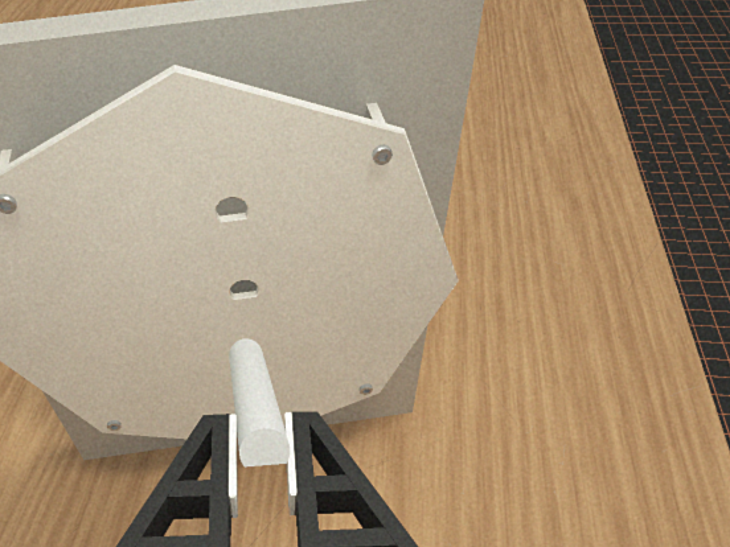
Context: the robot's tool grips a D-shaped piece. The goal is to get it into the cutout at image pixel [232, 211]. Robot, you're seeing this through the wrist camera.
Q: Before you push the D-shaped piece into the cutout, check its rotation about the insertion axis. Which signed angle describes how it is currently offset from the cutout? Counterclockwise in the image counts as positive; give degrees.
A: -6°
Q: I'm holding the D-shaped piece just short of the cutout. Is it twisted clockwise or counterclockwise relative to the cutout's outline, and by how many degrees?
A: Clockwise, 6 degrees.
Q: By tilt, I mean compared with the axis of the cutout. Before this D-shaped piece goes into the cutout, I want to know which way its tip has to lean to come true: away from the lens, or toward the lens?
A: Toward the lens
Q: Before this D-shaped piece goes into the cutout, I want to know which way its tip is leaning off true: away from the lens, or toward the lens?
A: Away from the lens
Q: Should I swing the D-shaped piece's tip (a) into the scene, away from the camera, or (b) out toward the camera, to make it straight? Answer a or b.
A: b
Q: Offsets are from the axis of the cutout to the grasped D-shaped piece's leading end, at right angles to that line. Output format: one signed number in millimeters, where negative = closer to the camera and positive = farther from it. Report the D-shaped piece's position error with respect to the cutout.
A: 11.2
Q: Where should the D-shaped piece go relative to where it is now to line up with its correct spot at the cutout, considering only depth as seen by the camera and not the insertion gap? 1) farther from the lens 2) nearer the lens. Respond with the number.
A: 2
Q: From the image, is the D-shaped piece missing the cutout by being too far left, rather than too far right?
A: Yes
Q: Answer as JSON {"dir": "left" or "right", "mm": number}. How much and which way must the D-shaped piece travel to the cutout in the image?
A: {"dir": "right", "mm": 1.4}
